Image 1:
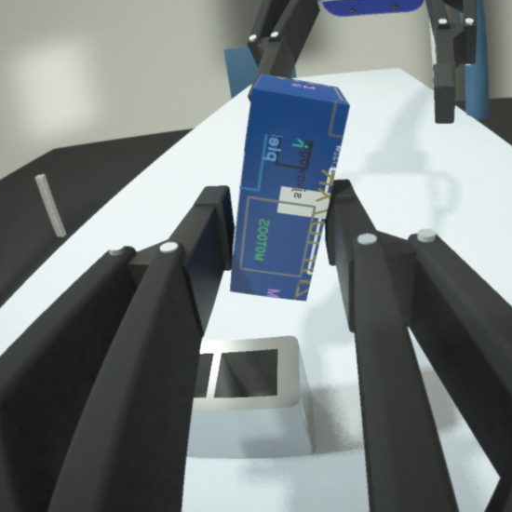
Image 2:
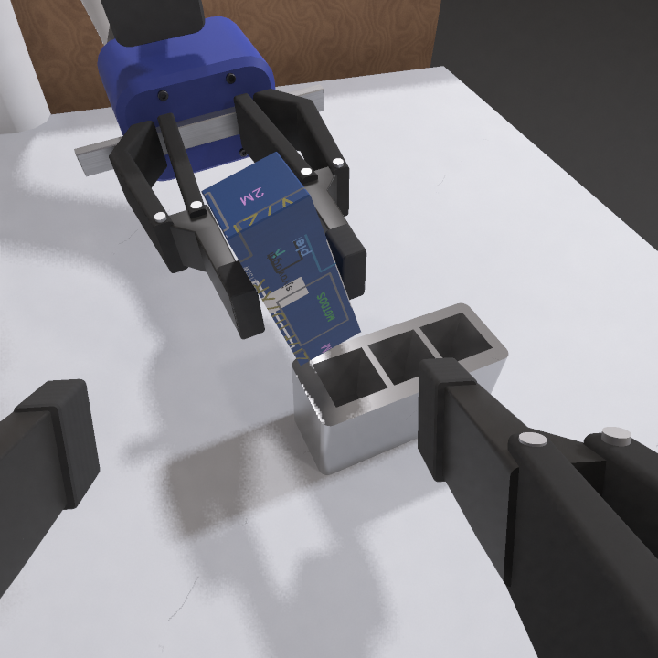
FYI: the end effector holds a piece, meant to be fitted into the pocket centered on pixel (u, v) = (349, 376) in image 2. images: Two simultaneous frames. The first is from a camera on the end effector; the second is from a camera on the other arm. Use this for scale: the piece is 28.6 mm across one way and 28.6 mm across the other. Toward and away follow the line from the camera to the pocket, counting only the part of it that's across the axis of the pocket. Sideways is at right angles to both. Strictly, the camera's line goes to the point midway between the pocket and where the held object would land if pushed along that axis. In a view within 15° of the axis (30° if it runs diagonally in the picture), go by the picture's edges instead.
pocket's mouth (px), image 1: [247, 373]
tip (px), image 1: [269, 274]
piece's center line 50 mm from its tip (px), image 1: [288, 158]
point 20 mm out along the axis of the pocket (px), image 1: [236, 346]
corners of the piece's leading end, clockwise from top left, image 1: [239, 250], [302, 258], [304, 301], [230, 291]
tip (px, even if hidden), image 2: [317, 326]
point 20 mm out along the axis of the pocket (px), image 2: [351, 352]
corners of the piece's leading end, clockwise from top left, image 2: [277, 320], [331, 290], [359, 332], [301, 365]
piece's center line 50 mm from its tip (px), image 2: [278, 246]
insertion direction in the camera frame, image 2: [-0.03, 0.66, 0.75]
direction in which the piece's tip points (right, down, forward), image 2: [0.25, 0.56, 0.79]
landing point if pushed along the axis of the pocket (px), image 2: [316, 398]
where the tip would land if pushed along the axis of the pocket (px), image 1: [291, 360]
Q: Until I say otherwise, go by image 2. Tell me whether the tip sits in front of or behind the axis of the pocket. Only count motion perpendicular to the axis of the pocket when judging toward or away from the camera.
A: in front
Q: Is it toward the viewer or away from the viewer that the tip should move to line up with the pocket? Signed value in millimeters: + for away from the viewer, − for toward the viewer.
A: 15.2
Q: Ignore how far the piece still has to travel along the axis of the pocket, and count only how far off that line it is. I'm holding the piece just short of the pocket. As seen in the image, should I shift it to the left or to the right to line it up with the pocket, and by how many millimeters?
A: To the right, 16.5 mm
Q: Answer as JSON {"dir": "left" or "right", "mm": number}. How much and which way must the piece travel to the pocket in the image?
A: {"dir": "right", "mm": 16.5}
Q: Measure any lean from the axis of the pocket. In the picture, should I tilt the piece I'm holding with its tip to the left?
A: Yes
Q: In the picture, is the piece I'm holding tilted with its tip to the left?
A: No
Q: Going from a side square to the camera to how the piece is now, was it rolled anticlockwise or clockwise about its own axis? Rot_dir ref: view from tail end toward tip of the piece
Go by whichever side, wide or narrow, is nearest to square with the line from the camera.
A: anticlockwise
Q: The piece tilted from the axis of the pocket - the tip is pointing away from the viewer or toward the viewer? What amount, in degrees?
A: away, 7°
